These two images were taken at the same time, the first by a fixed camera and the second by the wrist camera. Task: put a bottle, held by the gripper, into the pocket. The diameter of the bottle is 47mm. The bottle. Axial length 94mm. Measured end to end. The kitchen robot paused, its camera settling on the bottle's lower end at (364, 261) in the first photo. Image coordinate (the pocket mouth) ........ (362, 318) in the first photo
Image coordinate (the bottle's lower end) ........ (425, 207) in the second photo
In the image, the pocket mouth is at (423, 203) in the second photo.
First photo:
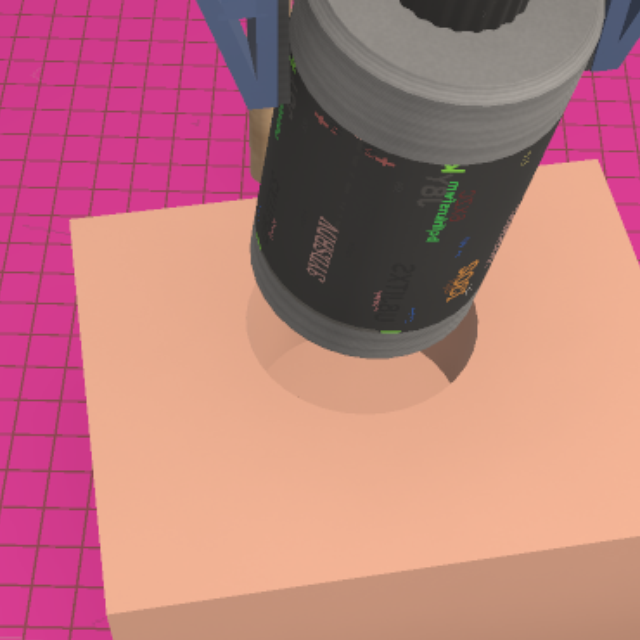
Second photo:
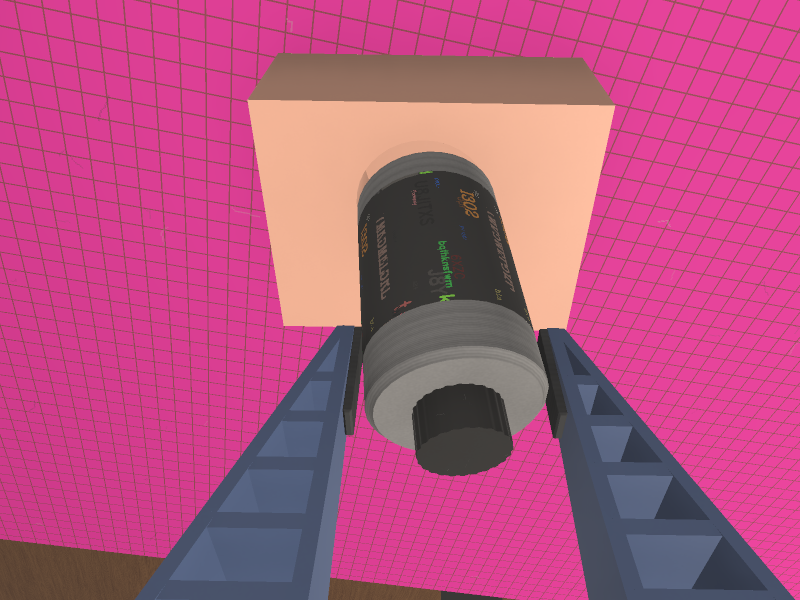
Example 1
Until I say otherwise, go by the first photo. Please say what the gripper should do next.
Swing the bottle's rear end 8° left and 8° to the far side, pivoting on its leading end. Shift the bottle 5.3 mm to the near side. Then slide it straight in.
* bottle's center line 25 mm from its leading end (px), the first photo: (387, 190)
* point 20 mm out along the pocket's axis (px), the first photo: (366, 255)
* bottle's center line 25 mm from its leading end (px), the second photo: (433, 257)
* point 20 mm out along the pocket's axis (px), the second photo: (422, 232)
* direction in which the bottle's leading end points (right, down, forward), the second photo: [-0.09, -0.74, 0.67]
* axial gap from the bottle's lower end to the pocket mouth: 12.0 mm
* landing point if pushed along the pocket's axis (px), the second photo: (425, 191)
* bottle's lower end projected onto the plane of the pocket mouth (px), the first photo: (361, 298)
